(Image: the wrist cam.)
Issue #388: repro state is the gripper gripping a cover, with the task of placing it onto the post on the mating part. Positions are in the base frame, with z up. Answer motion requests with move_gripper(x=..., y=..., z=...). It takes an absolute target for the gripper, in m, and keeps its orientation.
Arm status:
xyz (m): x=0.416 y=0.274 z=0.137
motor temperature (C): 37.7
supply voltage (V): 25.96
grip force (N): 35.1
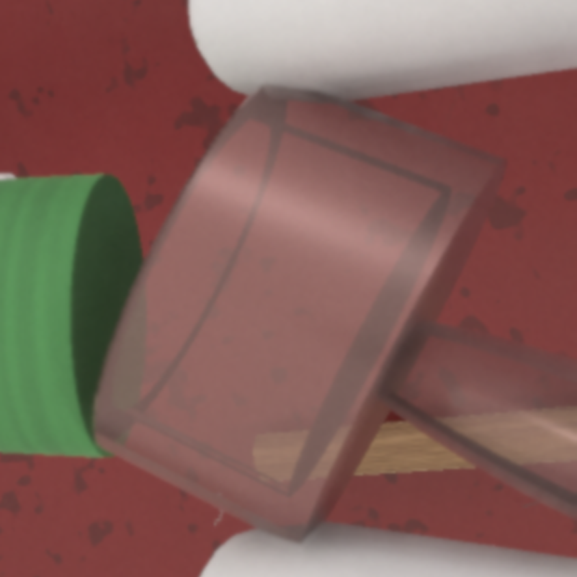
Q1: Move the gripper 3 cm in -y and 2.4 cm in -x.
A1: move_gripper(x=0.392, y=0.244, z=0.137)
